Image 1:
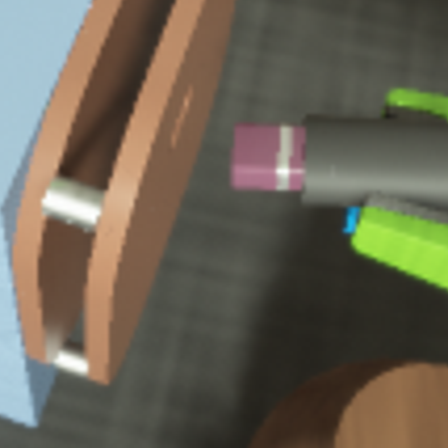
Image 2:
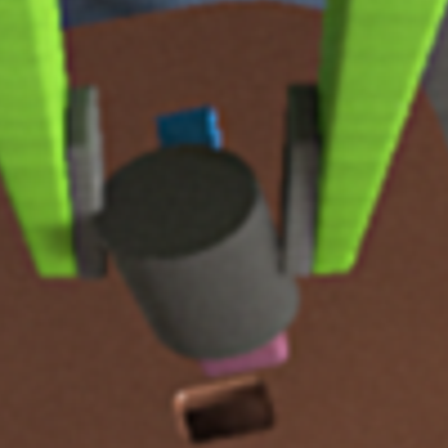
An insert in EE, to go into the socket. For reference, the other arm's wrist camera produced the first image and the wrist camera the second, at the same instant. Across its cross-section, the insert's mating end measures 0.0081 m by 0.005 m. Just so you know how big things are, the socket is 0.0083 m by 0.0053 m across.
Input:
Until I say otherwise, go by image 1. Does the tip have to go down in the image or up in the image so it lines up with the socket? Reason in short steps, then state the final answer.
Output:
Tip at [233, 154], socket at [181, 118]
Gap along the axis ≈ 8.2 mm
Pushed straight in, it lands at [175, 137]
Its miss has a component of 19.4 px down in the image
Scale that way ≈ 7.39 px/mm
Offset = 19.4 / 7.39 = 2.6 mm
=> up
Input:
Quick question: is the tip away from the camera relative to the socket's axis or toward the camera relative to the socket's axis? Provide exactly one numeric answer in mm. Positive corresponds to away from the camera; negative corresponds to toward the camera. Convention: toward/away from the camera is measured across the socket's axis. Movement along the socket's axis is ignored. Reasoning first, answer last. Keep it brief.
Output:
Image 1: tip at [233, 154], socket at [181, 118]
Image 2: tip at [242, 346], socket at [225, 410]
Let g be the gap along the axis, d the offset away from image 1's camera, and s the offset downward in image 1
s ≈ 2.6 mm
In image 1 it looks 8.2 mm out along the axis: 1.0 g + 0.09 d = 8.2
In image 2 it looks 1.4 mm across the axis (right is positive): -0.68 d + 0.73 s = 1.4
Solving: g = 8.1 mm, d = 0.7 mm
=> +0.7
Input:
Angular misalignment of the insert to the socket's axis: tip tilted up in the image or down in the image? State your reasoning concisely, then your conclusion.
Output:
Tip at [233, 154]
20 mm back along its center line: [380, 162]
If it were straight, that would be at [374, 197]
The difference has a component of 35.1 px up in the image
At about 7.43 px/mm, that's 35.1 / 7.43 = 4.7 mm
Its tail end leans asin(4.7 / 20) = 14° that way, so its tip points down in the image
=> down
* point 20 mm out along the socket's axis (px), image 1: [322, 161]
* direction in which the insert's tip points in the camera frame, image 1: [-0.99, -0.05, 0.10]
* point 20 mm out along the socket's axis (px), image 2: [227, 300]
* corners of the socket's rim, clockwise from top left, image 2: [176, 395], [261, 378], [274, 425], [189, 443]
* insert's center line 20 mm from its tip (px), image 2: [200, 258]
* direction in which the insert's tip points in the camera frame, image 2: [0.21, 0.31, 0.93]
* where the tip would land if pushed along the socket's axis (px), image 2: [240, 389]
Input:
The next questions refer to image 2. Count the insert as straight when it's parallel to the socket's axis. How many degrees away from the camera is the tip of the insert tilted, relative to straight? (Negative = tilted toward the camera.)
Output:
9°
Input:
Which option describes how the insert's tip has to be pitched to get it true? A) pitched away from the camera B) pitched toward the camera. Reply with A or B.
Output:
B
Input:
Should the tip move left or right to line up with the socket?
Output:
left
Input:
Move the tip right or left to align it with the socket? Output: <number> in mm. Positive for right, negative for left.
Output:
-1.4
